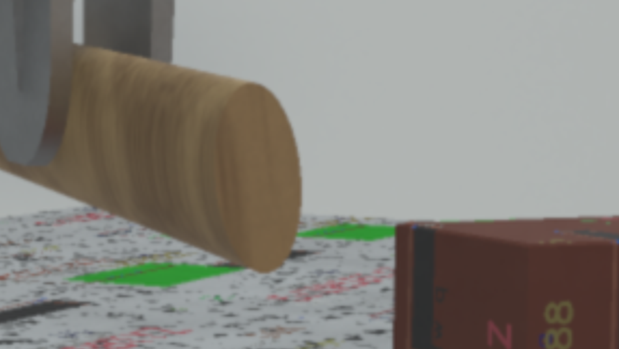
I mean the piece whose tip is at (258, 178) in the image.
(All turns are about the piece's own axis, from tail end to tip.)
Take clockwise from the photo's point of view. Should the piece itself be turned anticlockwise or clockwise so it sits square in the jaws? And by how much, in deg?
9° clockwise
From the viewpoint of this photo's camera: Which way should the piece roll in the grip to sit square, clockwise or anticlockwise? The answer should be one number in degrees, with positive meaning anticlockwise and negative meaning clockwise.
-9
